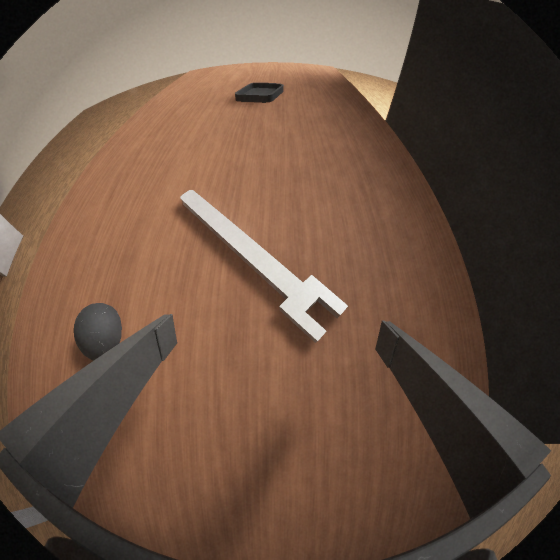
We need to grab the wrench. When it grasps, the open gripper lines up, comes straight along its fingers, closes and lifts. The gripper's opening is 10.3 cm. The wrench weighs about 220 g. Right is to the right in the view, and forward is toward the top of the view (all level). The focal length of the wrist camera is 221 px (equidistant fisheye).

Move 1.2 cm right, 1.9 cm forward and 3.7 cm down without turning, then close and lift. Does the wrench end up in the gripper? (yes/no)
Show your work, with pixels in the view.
Open fingertips: (218, 314) and (368, 318)
Their height above the table: 1.2 cm
Way in: clear.
The fingers overlap it by 0.3 cm from their tips.
They meet a corner or a slope.
That's too steep for friction to hold.
Answer: no

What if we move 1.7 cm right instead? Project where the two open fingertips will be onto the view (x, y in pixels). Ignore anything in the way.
(205, 331) and (404, 332)

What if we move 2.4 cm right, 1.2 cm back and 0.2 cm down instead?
(218, 356) and (415, 353)

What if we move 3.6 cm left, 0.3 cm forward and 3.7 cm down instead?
(152, 332) and (300, 343)

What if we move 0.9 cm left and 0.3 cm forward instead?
(161, 322) and (362, 331)

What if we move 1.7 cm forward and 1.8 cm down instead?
(191, 307) and (362, 312)
